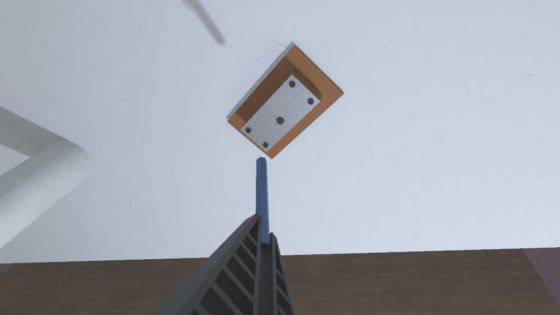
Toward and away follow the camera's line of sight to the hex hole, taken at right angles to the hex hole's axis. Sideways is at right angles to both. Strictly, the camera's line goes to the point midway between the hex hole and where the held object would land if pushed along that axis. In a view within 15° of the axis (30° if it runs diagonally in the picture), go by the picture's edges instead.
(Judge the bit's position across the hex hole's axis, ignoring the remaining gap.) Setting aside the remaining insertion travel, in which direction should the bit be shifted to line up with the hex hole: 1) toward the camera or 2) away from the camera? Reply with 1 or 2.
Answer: 2

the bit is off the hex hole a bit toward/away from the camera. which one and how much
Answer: toward, 3.1 mm

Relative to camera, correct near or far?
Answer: Far

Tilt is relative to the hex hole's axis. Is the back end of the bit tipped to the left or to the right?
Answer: right

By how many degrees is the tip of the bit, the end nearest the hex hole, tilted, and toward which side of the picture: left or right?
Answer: 14° to the left
